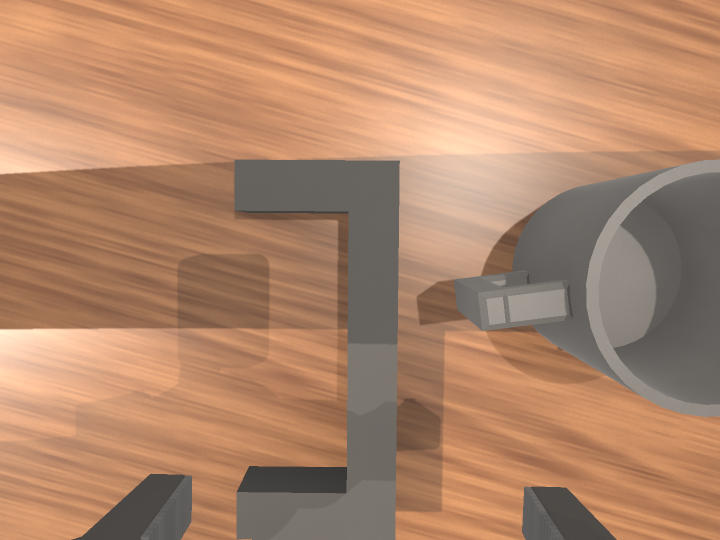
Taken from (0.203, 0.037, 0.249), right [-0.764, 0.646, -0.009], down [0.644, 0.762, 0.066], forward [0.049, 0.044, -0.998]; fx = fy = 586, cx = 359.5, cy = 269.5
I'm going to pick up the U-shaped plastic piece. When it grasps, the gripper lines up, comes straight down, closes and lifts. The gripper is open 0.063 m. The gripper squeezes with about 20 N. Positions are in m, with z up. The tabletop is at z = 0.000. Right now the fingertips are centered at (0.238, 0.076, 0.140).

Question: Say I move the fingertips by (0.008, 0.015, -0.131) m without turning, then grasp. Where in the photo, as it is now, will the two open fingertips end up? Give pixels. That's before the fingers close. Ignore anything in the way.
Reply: (295, 394) and (447, 399)

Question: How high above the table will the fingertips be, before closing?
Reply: 0.009 m

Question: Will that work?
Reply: Yes
